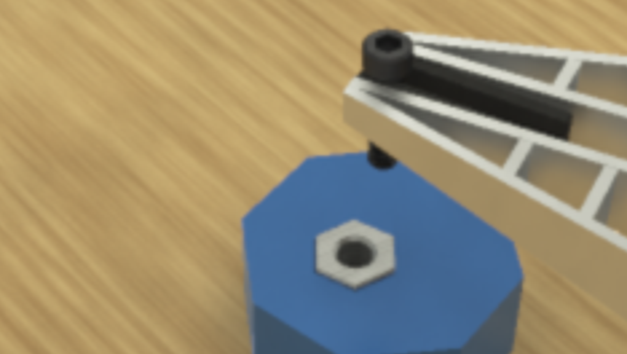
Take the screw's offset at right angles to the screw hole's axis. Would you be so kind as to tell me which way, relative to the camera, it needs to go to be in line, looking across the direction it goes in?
Away from the camera
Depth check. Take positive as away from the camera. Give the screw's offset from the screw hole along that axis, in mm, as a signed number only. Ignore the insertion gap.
-1
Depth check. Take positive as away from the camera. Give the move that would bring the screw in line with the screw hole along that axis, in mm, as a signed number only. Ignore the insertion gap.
+1
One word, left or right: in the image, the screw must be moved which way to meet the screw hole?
left
